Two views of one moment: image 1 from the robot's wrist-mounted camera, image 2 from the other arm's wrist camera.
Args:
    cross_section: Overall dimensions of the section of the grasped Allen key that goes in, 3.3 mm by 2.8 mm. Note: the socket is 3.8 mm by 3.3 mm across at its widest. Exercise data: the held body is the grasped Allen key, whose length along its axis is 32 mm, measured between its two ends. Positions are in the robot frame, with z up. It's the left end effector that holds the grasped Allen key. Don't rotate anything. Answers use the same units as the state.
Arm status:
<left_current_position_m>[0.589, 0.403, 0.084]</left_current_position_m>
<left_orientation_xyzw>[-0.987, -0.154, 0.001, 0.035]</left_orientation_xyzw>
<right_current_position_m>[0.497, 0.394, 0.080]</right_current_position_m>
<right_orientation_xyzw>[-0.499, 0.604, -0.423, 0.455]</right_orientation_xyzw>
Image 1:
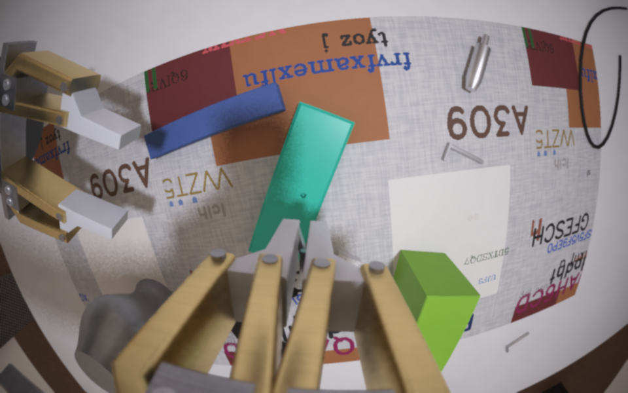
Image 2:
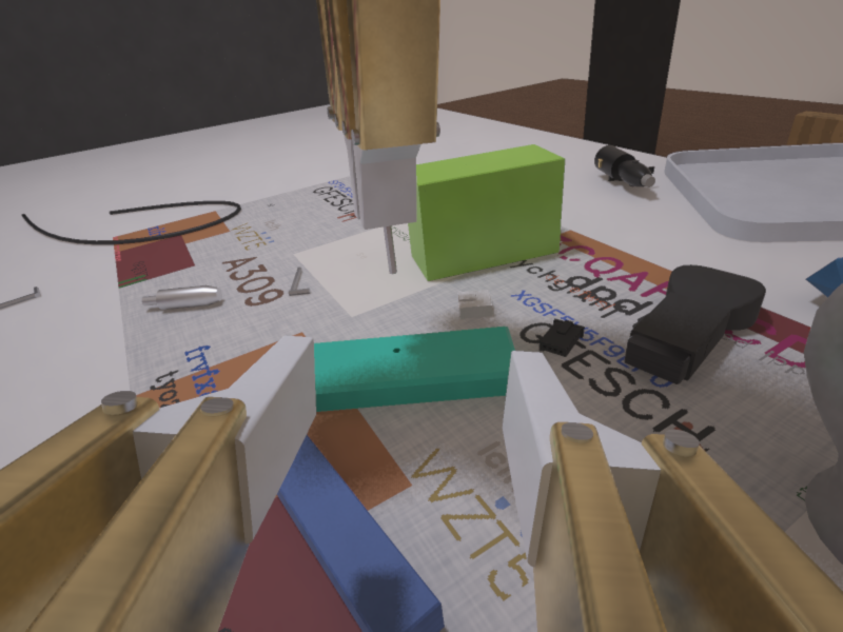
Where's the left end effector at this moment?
[0.589, 0.403, 0.084]
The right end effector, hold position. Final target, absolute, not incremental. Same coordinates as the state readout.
[0.497, 0.394, 0.080]
